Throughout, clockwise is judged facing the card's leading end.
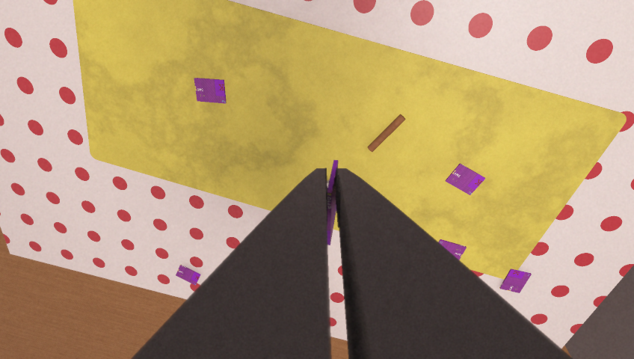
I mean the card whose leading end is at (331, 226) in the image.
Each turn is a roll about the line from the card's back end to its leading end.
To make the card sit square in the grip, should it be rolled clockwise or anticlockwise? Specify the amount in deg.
clockwise, 9°
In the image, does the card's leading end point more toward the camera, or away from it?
away
